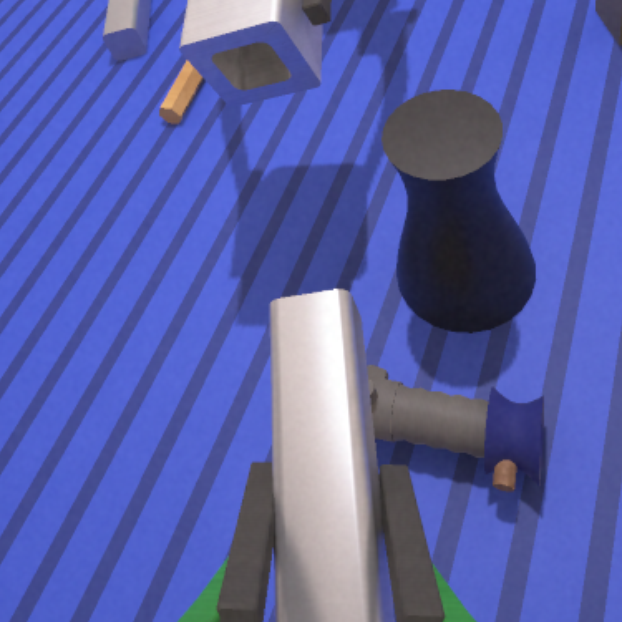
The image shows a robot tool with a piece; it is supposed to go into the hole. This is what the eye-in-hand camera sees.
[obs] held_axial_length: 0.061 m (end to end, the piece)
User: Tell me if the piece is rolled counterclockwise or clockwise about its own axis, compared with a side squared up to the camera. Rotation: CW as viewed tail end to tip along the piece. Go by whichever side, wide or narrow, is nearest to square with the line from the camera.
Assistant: counterclockwise
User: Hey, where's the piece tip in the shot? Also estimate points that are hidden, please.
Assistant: (316, 312)
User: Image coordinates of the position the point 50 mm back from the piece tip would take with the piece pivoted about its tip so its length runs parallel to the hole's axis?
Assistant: (308, 582)
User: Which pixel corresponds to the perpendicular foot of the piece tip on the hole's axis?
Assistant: (227, 314)
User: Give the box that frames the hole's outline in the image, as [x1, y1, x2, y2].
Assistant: [207, 39, 294, 92]
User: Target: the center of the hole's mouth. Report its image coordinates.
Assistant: (251, 67)
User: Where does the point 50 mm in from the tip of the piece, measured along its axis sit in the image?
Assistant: (333, 578)
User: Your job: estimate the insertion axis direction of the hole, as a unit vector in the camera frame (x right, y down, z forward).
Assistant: [0.05, -0.83, 0.55]
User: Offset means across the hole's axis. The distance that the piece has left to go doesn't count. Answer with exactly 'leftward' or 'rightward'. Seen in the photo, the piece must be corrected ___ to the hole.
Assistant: leftward
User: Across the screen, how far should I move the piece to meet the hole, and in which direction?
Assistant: 20 mm to the left
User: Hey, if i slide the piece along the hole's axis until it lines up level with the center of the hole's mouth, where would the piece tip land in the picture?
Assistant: (323, 60)
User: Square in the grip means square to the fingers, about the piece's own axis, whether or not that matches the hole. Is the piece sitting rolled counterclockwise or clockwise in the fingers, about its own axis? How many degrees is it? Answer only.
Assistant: counterclockwise, 12°
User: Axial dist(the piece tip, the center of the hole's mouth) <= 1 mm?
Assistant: no
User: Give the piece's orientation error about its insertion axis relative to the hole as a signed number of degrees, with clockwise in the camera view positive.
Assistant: 10°
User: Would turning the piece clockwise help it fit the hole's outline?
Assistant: No.
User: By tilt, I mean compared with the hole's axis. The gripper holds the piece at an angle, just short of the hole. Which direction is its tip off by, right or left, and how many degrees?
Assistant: Left, 4 degrees
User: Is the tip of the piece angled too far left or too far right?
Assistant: Too far left
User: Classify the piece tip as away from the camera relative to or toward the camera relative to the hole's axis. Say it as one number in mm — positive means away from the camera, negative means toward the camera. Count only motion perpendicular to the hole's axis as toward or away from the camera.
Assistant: -5
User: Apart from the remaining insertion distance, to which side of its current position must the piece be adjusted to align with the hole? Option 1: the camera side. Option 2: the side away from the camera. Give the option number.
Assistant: 2
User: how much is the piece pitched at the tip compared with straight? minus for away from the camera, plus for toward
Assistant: -8°
